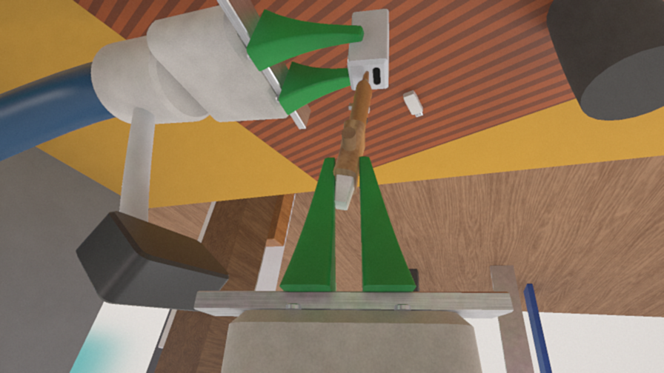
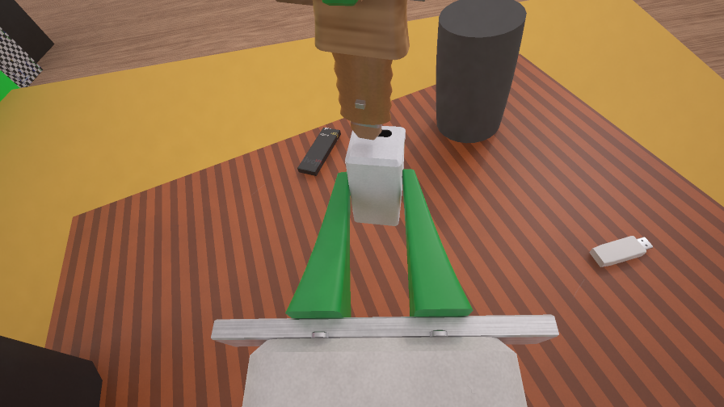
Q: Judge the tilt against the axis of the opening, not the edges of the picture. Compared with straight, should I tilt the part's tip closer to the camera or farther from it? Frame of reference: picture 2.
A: Closer to the camera.
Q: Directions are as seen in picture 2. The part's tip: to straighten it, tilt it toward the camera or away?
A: Toward, by 7°.
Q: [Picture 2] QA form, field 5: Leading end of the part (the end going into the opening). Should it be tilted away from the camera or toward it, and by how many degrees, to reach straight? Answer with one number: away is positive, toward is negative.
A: -7°
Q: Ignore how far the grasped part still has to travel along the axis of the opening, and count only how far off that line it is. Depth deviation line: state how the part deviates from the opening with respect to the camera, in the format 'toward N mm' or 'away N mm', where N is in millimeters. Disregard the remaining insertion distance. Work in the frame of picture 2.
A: toward 4.1 mm
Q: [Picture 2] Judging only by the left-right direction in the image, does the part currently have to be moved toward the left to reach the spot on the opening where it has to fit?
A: No
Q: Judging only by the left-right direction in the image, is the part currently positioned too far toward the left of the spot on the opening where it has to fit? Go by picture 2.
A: Yes
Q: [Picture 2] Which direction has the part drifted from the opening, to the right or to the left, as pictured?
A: It has drifted to the left.
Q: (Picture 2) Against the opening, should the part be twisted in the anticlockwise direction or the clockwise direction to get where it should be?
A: anticlockwise
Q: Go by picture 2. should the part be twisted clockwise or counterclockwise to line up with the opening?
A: counterclockwise
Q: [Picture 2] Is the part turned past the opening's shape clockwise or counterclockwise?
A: clockwise
